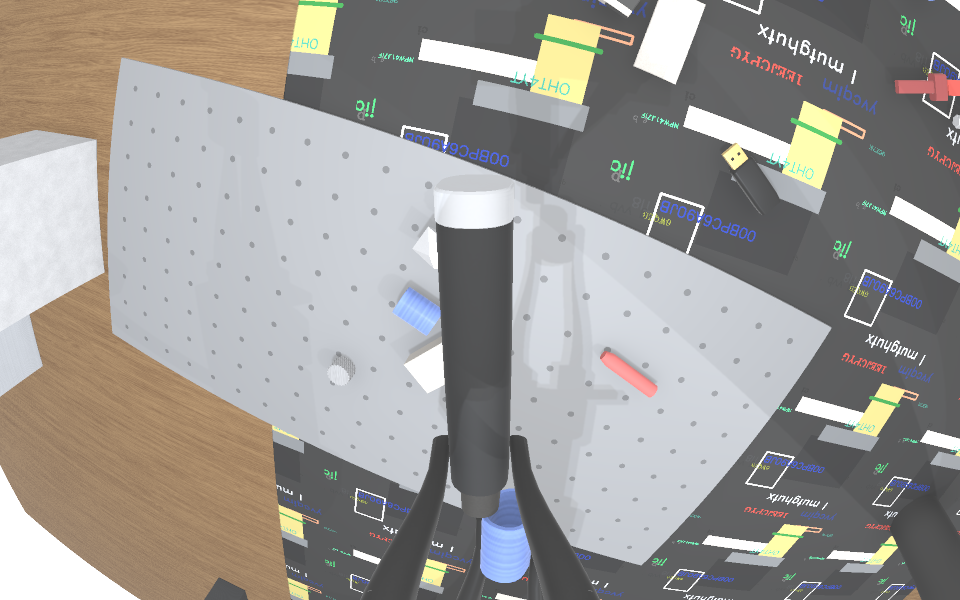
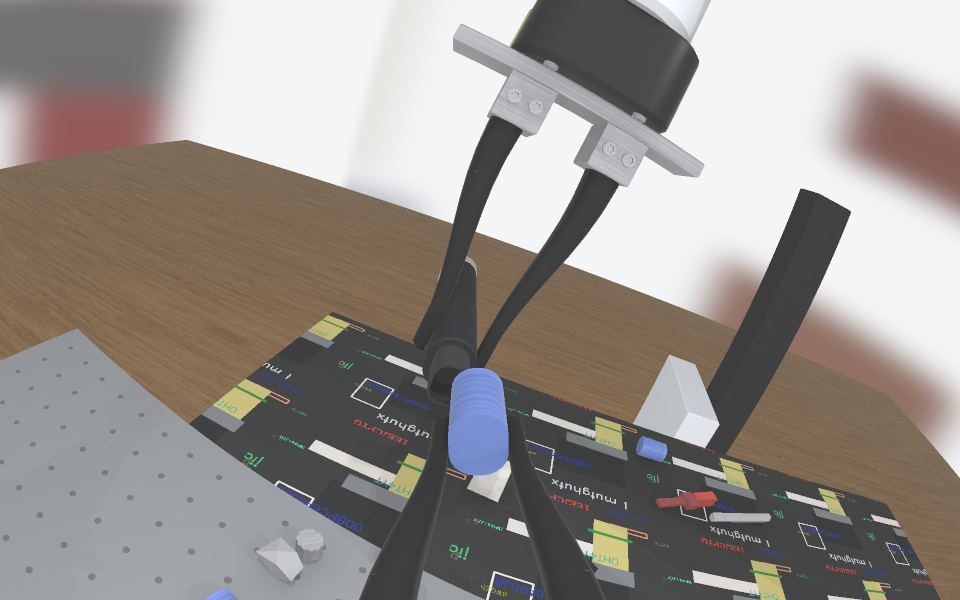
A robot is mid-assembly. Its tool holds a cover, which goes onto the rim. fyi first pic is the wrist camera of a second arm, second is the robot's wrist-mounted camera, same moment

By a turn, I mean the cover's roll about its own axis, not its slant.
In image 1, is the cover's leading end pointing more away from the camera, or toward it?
toward
